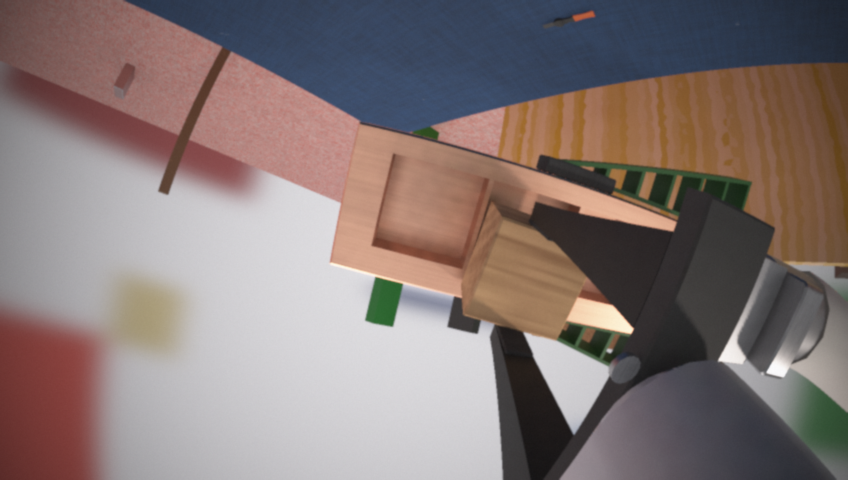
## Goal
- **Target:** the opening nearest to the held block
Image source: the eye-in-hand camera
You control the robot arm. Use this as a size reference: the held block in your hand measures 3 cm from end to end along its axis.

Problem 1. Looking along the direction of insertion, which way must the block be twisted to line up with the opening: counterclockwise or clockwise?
counterclockwise
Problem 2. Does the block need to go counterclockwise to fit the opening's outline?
Yes
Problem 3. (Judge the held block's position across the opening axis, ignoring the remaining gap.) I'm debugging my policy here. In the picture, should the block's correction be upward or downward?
Upward
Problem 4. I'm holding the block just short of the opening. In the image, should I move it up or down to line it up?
up
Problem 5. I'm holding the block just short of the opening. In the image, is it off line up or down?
down
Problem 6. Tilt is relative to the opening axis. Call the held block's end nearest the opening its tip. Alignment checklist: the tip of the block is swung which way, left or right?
right
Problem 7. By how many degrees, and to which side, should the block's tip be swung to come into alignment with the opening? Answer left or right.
1.8 degrees, left
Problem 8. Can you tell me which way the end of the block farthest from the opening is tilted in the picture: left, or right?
Left
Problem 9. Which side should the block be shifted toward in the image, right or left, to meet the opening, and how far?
Right, 3 mm
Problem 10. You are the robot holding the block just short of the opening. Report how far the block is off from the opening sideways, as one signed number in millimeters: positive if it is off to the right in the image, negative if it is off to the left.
-3 mm
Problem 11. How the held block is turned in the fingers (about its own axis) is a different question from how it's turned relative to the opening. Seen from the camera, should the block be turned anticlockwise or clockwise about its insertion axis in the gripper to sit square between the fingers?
Anticlockwise
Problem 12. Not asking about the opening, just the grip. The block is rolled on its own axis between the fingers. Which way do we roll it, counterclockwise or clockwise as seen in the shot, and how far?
Counterclockwise, 4.0°
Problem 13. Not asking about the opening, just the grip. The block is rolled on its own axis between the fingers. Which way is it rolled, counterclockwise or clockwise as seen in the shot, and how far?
Clockwise, 4.0°
